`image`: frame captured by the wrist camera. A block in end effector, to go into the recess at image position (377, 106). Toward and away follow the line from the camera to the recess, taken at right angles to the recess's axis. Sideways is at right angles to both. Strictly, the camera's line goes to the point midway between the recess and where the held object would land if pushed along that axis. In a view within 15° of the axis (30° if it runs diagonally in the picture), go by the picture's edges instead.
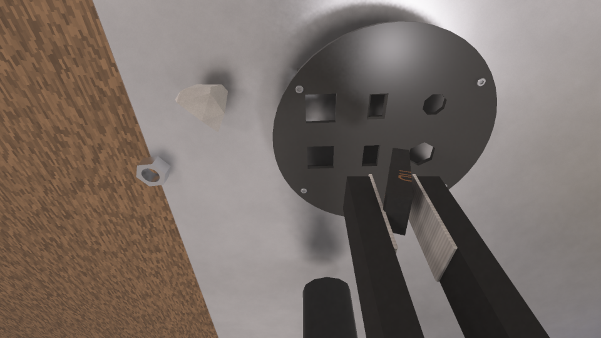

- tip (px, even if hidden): (398, 160)
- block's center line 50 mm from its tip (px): (396, 191)
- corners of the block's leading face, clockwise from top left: (394, 149), (407, 150), (403, 172), (390, 170)
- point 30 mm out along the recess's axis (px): (388, 125)
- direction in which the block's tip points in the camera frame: [0.34, -0.30, 0.89]
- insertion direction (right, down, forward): [0.00, -0.59, 0.81]
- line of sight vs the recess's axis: 27.6 deg
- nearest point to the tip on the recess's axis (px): (396, 140)
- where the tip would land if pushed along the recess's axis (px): (379, 125)
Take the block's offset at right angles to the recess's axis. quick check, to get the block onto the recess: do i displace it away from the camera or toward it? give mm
toward the camera, 14.4 mm
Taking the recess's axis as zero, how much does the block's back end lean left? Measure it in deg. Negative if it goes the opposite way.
7.1
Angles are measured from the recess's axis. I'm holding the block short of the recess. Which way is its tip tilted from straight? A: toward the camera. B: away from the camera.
B
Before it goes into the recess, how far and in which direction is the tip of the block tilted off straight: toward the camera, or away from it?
25.4° away from the camera
